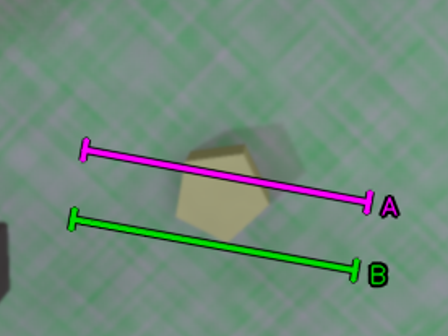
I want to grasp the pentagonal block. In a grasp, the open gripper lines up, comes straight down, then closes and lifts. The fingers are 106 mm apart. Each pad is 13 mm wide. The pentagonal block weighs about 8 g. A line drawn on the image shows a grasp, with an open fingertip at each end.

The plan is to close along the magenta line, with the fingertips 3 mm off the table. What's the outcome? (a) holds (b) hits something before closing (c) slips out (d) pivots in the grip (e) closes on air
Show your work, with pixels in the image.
Open fingertips: (84, 149) and (368, 202)
Way in: clear.
The fingers overlap it by 9 mm from their tips.
Width at the pads: 31 mm
Once gripped, the pads press on it head-on.
Weight: about 8 g
Center of mass: (221, 189), 4 mm horizontally from the middle of where it's gripped
The pads can hold that.
Answer: a
